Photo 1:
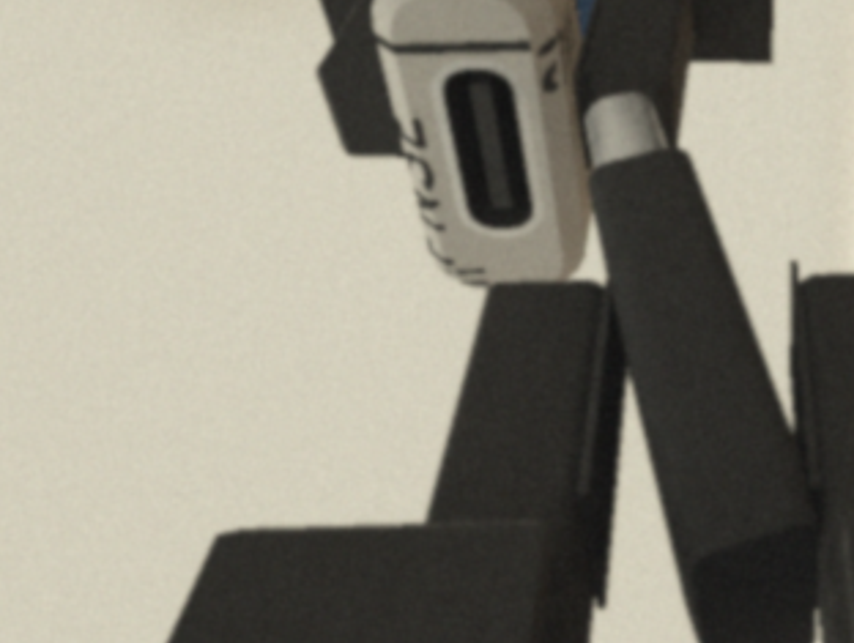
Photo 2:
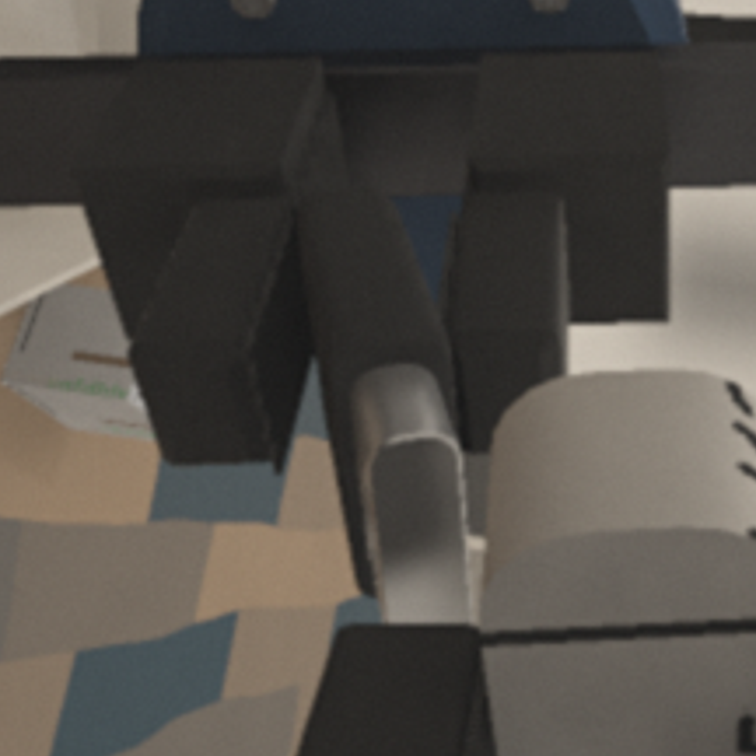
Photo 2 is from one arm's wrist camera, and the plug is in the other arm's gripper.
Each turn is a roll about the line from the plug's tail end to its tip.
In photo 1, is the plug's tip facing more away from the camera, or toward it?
Away

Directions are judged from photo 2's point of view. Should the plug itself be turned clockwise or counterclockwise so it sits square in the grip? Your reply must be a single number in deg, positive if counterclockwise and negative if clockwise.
2
